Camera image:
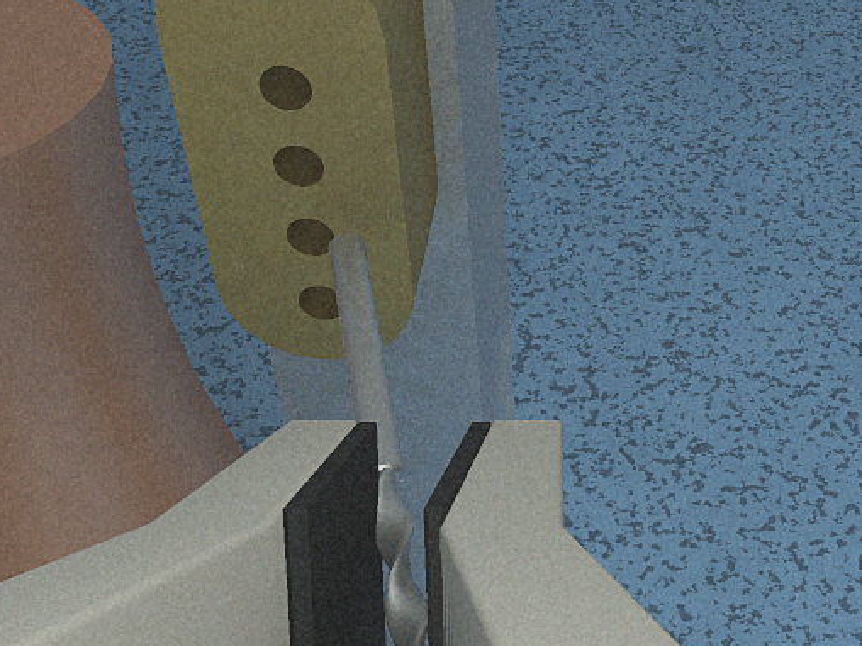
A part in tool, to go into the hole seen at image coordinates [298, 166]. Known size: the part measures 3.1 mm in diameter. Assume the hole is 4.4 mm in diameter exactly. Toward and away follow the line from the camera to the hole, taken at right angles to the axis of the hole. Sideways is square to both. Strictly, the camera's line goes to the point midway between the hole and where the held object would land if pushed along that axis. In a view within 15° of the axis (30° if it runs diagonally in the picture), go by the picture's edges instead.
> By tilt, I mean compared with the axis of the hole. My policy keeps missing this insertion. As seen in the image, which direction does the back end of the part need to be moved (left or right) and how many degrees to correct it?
Left, 17 degrees
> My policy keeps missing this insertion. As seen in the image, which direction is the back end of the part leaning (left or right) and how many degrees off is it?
Right, 17 degrees
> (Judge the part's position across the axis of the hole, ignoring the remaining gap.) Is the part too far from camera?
Yes
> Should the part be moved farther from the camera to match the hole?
No
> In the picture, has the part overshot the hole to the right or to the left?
It has overshot to the right.
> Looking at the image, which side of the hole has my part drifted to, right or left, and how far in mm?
Right, 5.8 mm
